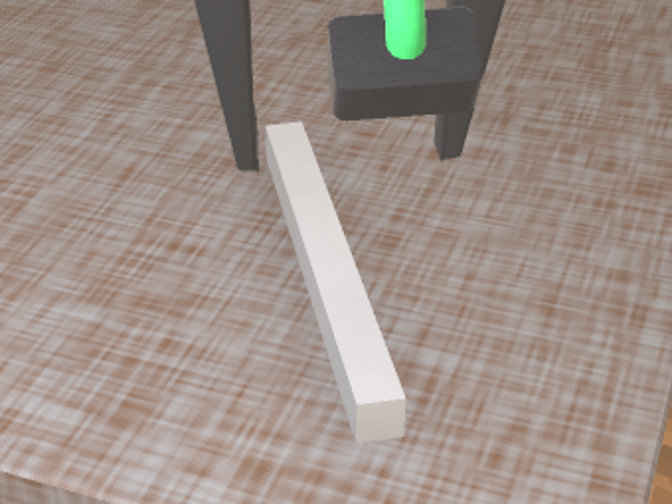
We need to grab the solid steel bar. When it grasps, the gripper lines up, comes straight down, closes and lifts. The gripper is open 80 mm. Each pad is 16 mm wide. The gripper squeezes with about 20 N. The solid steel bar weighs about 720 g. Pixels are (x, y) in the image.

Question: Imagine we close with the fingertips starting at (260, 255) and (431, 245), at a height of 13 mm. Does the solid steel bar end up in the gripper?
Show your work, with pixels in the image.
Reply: Way in: clear.
The fingers overlap it by 7 mm from their tips.
Width at the pads: 19 mm
Once gripped, the pads press on it head-on.
Weight: about 720 g
Center of mass: (324, 259), 2 mm horizontally from the middle of where it's gripped
The pads can hold that.
Answer: Yes
